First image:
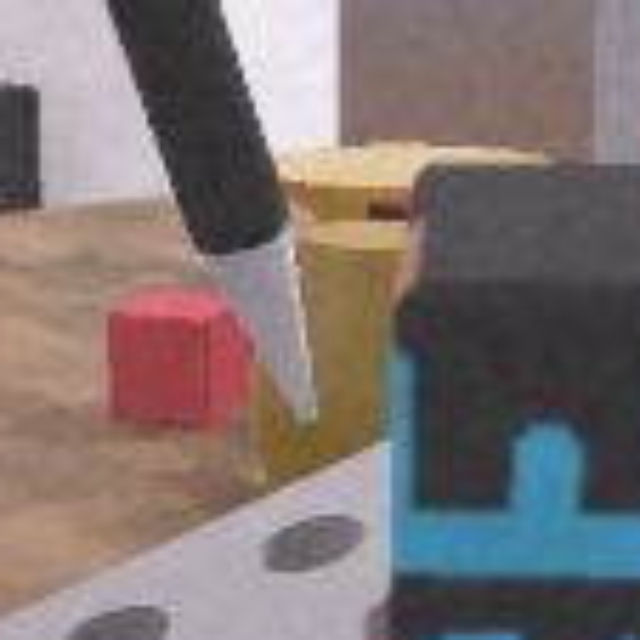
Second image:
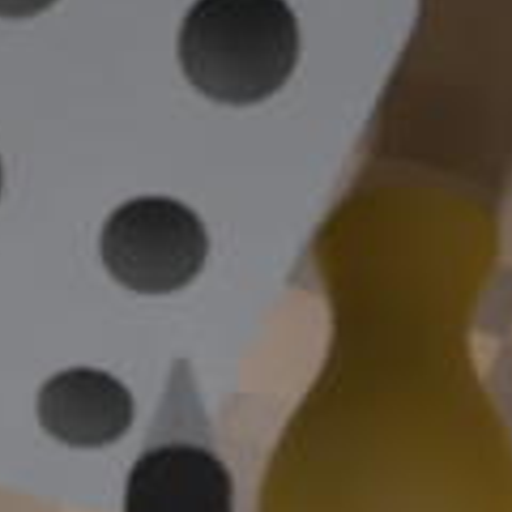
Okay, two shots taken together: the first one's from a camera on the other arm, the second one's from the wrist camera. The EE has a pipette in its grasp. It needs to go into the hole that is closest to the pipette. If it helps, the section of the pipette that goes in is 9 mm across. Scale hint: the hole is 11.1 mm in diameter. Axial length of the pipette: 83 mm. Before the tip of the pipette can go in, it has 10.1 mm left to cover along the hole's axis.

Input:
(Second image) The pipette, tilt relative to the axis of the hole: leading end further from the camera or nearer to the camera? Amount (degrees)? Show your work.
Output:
If it were straight, the pipette would be seen about 36° from end-on
It's seen about 32° from end-on
Its back end leans 36 - 32 = 4° nearer to the camera, so its leading end points further from the camera
Answer: 4° further
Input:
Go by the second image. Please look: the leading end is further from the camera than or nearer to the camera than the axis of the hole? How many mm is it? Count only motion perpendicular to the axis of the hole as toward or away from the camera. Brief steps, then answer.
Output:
The second image: leading end at [181, 364], hole at [153, 246]
The first image: leading end at [307, 417], hole at [310, 543]
Let g be the gap along the axis, d the offset away from the second image's camera, and s the offset to the right in the second image
s ≈ 2.9 mm
In the second image it looks 11.0 mm out along the axis: 0.52 g + 0.85 d - 0.02 s = 11.0
In the first image it looks 12.0 mm out along the axis: 0.9 g + 0.28 d + 0.33 s = 12.0
Solving: g = 10.2 mm, d = 6.8 mm
Answer: 6.8 mm further
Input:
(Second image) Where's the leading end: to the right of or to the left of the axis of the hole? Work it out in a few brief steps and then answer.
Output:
Leading end at [181, 364], hole at [153, 246]
Gap along the axis ≈ 10.1 mm
Pushed straight in, it lands at [181, 305]
Its miss has a component of 28.2 px to the right
Scale that way ≈ 9.72 px/mm
Offset = 28.2 / 9.72 = 2.9 mm
Answer: right
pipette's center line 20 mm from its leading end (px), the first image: [244, 236]
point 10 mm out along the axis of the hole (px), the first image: [283, 452]
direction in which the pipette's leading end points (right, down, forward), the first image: [0.31, 0.87, 0.39]
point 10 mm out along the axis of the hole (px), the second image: [152, 304]
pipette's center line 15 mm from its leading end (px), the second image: [179, 451]
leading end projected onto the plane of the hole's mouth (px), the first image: [333, 506]
